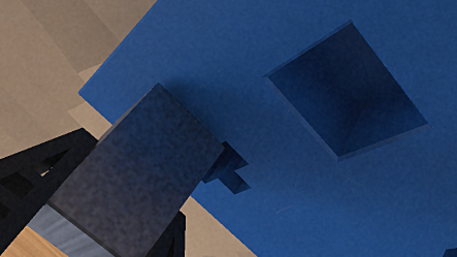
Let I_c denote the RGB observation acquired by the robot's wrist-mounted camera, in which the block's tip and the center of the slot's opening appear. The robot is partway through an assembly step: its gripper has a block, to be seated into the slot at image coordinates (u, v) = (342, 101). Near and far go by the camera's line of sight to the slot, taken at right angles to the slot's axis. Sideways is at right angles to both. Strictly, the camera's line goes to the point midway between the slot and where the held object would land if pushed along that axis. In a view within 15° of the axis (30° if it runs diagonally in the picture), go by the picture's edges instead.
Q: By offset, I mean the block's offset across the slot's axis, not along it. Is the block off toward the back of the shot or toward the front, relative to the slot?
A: Toward the back
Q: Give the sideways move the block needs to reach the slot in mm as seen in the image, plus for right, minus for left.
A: +21 mm
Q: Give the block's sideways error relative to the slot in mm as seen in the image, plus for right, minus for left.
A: -21 mm
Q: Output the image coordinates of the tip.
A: (173, 129)
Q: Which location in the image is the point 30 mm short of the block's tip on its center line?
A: (77, 241)
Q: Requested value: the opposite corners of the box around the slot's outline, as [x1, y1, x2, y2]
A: [265, 24, 427, 159]
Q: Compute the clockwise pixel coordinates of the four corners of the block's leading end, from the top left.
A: (126, 113), (160, 83), (222, 145), (184, 166)
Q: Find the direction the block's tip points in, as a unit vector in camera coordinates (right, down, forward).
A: [0.41, -0.72, 0.56]
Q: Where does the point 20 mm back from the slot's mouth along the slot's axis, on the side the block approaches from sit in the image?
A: (290, 192)
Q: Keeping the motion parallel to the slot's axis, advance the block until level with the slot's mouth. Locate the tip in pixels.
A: (176, 125)
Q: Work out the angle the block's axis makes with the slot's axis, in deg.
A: 0°
